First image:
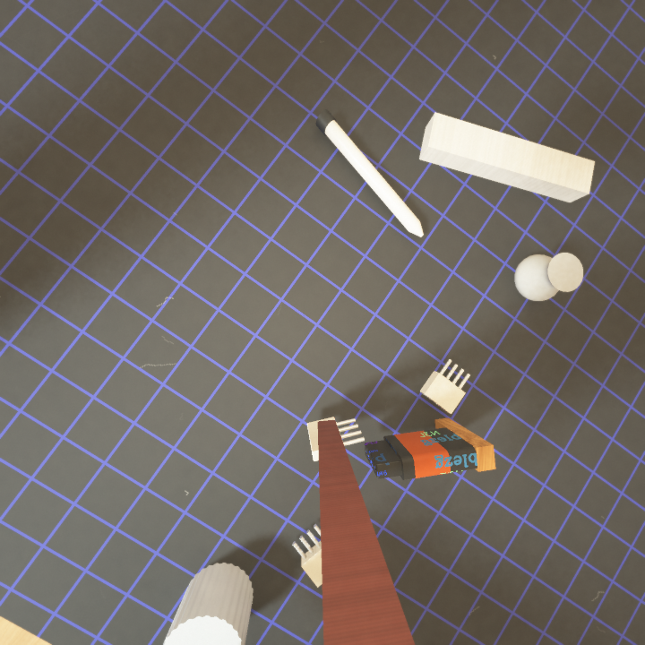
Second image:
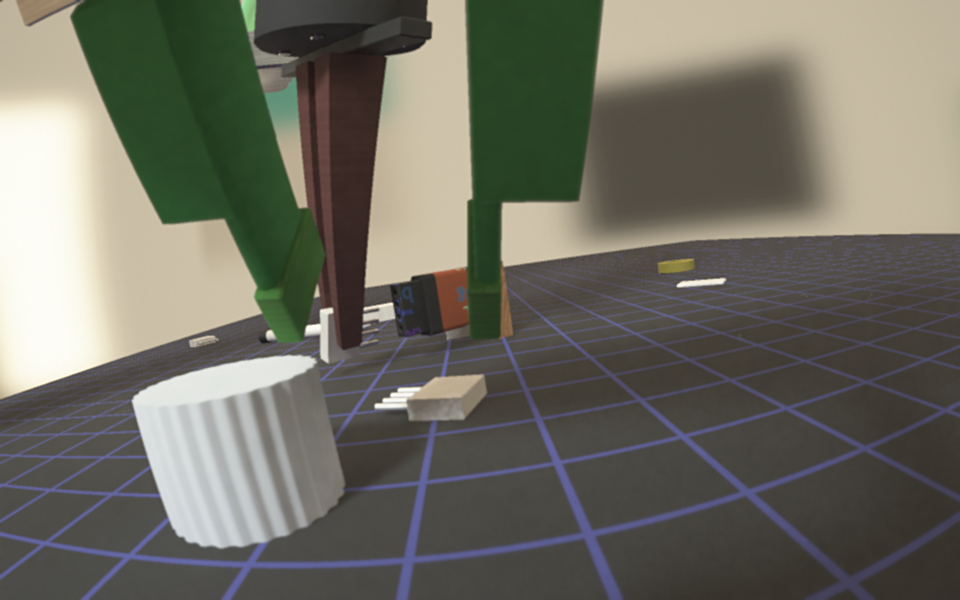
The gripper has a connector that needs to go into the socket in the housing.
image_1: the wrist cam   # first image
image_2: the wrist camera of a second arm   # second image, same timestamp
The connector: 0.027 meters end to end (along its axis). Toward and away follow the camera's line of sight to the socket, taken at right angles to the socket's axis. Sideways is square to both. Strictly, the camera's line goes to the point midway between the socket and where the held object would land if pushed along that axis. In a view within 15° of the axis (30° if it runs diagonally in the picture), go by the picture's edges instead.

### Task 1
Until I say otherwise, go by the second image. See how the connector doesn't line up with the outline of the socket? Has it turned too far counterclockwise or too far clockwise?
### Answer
clockwise
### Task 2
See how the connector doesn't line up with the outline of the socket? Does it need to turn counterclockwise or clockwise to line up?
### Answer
counterclockwise
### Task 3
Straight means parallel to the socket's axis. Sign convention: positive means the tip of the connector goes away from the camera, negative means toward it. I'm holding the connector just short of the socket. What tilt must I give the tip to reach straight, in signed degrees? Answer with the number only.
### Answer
-5
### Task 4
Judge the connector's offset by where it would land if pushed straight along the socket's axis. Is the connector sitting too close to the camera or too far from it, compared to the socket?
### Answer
Too far
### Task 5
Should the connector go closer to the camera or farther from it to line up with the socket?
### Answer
Closer
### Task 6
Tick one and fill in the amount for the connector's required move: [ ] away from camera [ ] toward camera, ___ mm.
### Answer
Toward camera, 14.5 mm
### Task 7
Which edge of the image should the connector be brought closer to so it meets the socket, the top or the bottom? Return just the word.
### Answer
top
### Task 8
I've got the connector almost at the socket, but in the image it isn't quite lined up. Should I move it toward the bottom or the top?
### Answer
top
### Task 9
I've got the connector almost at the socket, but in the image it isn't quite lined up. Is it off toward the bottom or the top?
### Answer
bottom
